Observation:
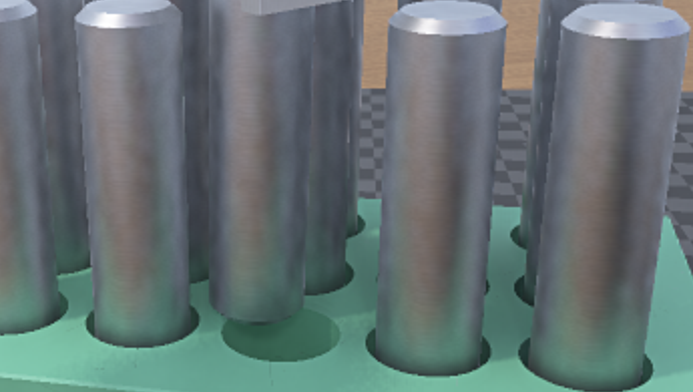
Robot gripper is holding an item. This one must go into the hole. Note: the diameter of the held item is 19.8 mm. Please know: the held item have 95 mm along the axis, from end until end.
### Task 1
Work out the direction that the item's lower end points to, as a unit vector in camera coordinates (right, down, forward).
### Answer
[0.02, 0.92, 0.38]
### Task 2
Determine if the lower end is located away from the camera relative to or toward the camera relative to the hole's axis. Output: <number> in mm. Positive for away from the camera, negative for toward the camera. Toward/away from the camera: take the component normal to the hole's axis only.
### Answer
10.2
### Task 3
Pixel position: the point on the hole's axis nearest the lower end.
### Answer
x=280, y=331
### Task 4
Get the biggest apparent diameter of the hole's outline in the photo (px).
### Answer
119 px
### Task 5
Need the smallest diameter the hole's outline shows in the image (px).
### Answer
56 px
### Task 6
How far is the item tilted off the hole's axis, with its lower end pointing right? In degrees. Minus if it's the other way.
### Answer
-1.1
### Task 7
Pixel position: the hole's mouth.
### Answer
x=280, y=332
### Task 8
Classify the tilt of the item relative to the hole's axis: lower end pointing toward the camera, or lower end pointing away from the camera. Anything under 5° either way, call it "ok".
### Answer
ok
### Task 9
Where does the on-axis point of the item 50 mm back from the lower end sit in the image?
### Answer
x=260, y=74
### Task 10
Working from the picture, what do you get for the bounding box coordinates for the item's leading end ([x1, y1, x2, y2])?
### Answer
[218, 290, 294, 325]
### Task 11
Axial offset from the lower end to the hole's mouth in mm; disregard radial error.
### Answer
0.3 mm
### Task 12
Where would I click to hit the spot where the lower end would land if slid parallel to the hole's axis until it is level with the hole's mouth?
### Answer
x=256, y=308
